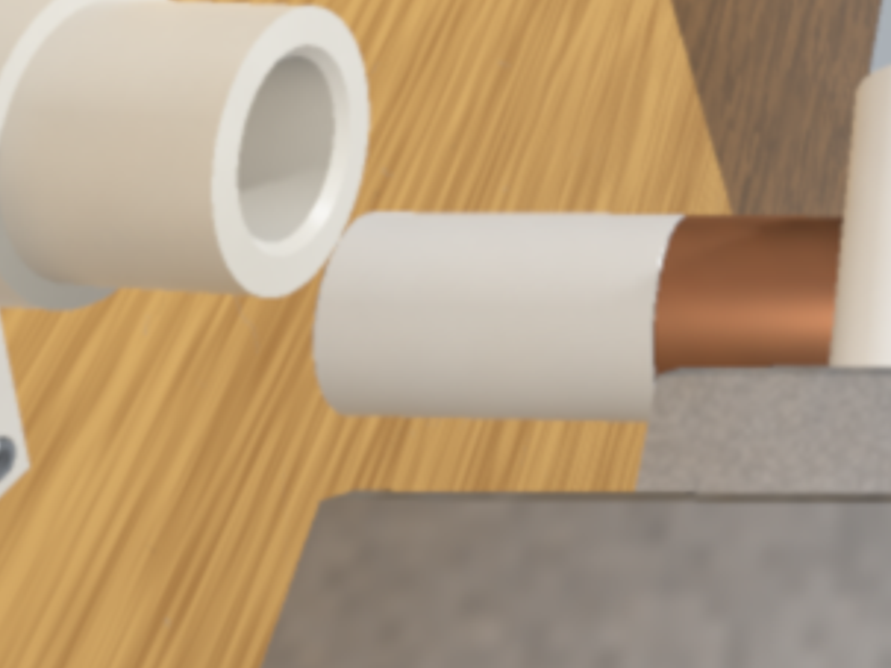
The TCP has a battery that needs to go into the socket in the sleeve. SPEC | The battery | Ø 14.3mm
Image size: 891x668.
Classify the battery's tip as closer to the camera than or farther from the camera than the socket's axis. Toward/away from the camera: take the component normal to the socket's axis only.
closer
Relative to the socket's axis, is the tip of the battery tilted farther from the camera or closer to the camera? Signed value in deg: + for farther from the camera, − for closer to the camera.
-1
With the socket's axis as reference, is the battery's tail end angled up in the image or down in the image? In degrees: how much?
3° up
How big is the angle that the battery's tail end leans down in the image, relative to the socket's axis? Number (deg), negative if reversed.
-3
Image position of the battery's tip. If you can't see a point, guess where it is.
(358, 312)
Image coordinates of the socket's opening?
(297, 148)
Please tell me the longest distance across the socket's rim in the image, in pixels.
189
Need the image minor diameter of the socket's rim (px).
95
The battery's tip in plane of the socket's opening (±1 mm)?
no
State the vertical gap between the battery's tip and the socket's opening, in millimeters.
10.4
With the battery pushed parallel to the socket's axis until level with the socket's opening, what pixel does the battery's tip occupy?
(227, 303)
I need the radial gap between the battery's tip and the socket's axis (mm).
13.3
